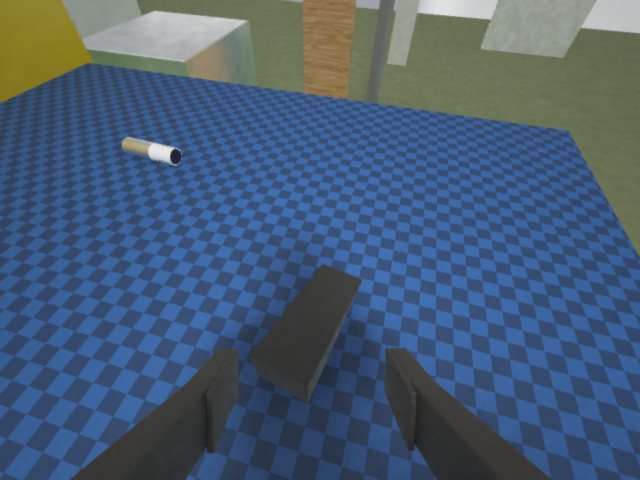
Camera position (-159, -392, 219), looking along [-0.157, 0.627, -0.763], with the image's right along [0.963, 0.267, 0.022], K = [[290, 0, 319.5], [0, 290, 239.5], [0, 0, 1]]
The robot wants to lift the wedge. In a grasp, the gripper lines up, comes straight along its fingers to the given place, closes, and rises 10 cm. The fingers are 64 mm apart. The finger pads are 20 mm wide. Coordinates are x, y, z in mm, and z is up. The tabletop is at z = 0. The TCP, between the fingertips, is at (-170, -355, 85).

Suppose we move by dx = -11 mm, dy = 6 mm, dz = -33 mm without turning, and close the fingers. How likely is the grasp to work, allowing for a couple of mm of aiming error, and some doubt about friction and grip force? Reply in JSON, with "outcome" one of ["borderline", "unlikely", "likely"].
{"outcome": "unlikely"}

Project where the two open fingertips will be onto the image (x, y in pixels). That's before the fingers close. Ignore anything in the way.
(237, 371) and (355, 371)

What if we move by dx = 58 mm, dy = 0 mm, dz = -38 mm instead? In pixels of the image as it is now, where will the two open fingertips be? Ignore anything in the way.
(358, 426) and (483, 425)

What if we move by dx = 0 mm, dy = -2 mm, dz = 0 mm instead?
(236, 376) and (384, 375)

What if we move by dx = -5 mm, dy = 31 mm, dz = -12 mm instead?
(260, 316) and (378, 316)

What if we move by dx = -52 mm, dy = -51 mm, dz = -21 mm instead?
(75, 477) and (233, 475)
